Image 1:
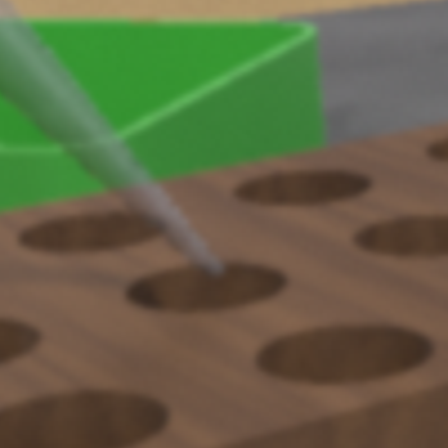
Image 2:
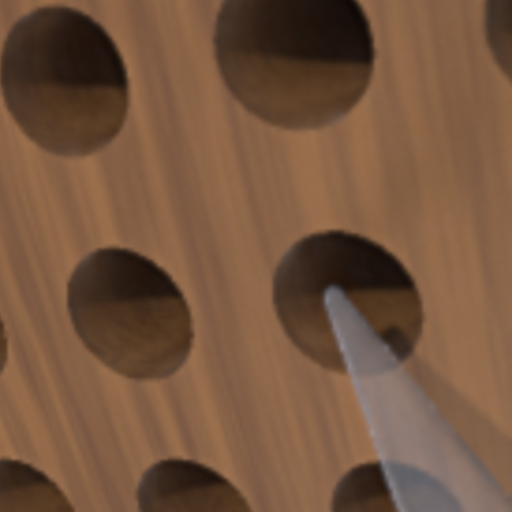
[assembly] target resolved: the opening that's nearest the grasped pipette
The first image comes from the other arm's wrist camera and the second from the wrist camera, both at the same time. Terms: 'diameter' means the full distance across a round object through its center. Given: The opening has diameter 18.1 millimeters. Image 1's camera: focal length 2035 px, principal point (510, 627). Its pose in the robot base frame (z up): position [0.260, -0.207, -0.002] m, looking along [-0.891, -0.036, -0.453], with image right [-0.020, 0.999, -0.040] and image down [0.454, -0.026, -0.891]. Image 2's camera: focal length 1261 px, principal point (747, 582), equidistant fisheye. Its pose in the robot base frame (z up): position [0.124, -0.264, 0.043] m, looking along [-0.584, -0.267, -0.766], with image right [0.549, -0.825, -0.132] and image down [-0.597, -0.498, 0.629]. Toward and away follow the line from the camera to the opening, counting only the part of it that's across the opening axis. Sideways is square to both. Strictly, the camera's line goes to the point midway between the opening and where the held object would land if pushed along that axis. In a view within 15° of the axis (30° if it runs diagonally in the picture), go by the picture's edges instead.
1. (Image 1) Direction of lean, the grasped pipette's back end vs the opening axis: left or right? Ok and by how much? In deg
Left, 34.0°
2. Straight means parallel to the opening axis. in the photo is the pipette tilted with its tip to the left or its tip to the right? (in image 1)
right
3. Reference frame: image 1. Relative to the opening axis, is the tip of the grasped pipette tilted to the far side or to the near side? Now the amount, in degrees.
Far side, 14.0°
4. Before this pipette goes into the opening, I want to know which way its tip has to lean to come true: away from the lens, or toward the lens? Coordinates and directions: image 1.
Toward the lens
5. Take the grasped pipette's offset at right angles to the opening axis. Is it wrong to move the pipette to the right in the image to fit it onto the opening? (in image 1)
Yes
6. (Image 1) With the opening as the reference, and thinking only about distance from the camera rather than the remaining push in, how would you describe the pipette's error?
Closer to the camera than the target
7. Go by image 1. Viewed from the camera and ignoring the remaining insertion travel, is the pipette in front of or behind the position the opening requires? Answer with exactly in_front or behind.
in_front
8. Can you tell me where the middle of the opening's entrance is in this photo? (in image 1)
(206, 286)
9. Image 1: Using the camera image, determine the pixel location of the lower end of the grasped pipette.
(214, 271)
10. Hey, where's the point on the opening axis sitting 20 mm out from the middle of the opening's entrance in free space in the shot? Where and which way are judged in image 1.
(186, 105)
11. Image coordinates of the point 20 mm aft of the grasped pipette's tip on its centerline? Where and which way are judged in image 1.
(90, 141)
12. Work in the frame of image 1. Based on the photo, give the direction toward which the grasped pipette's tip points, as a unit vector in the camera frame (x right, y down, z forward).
[0.55, 0.57, 0.61]
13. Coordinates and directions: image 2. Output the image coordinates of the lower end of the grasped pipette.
(333, 296)
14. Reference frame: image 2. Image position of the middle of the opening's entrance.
(346, 305)
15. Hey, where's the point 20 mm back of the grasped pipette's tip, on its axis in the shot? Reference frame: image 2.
(380, 381)
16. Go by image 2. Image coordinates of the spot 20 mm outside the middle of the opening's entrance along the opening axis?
(267, 400)
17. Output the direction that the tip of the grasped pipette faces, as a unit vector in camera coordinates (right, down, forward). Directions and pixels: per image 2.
[-0.48, -0.58, 0.65]
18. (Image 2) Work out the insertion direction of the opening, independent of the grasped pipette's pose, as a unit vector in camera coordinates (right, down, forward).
[0.13, -0.63, 0.77]
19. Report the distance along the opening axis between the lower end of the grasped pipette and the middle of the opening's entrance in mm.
2 mm
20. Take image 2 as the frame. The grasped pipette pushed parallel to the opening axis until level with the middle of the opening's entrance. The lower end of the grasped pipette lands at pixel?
(341, 287)
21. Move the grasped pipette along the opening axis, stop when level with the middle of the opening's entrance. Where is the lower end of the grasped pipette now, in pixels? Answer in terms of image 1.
(216, 291)
